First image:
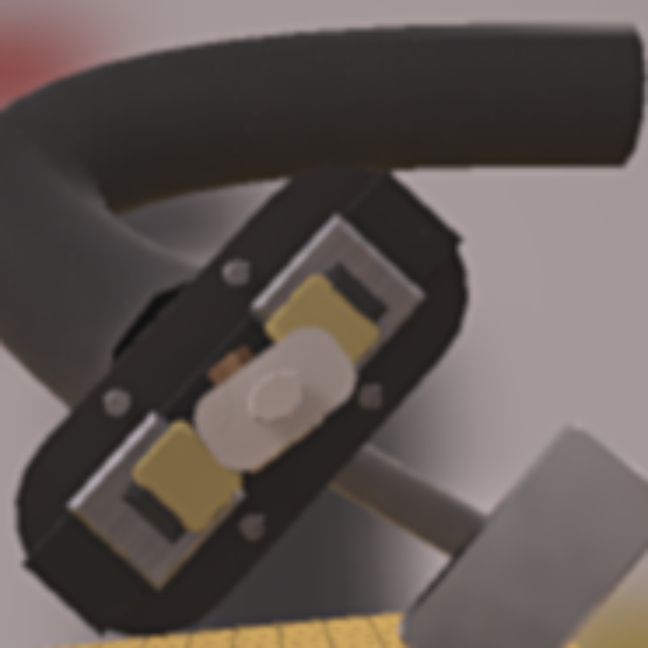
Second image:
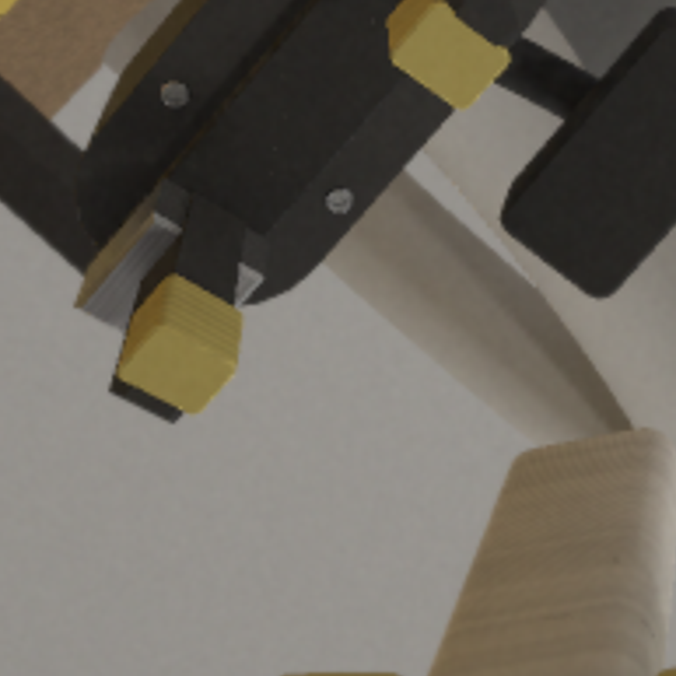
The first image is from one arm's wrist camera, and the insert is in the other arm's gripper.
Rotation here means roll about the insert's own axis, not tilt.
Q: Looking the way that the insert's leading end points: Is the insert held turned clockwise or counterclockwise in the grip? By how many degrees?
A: 11° counterclockwise
